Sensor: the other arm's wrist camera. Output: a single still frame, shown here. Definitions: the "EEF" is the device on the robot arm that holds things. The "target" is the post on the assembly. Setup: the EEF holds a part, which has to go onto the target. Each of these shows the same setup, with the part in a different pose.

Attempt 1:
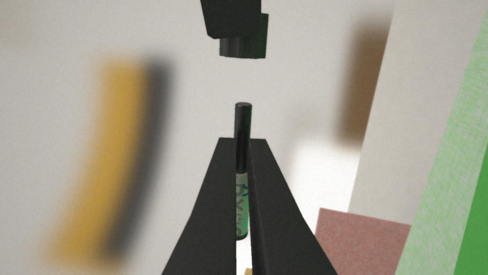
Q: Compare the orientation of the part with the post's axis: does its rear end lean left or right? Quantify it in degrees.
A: 0°
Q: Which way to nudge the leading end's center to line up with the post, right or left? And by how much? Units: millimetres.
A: 1 mm right
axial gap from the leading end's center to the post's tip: 17 mm

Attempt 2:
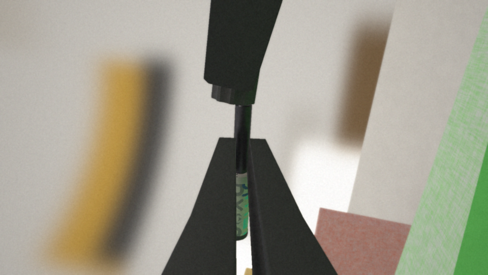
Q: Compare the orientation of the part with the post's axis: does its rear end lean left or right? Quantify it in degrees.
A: 5° right
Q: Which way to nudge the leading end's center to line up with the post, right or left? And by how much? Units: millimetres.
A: 4 mm right
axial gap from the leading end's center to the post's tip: 2 mm
